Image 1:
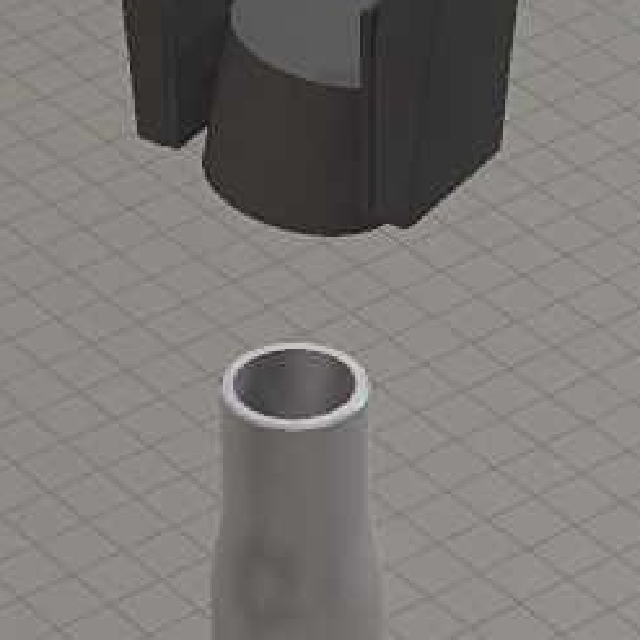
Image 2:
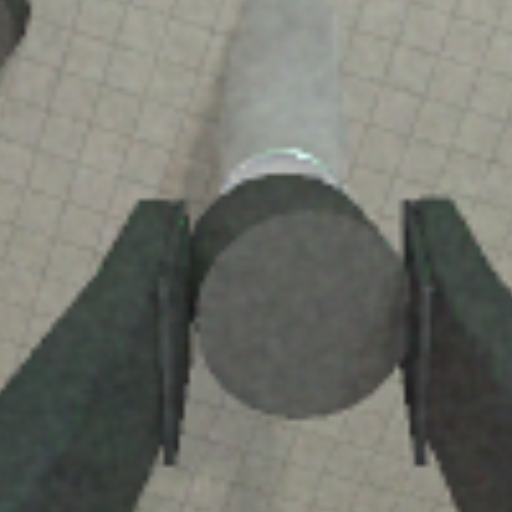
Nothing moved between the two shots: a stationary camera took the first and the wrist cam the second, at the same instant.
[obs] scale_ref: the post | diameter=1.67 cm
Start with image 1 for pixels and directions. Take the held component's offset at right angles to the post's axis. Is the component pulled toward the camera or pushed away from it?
pushed
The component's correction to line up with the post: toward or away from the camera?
Toward
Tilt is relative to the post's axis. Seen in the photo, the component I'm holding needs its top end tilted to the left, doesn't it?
Yes
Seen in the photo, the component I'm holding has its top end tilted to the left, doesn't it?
No
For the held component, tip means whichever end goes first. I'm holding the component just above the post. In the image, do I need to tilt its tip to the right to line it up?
Yes
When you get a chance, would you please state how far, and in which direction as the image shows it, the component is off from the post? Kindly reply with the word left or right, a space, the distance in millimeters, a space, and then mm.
right 1.4 mm
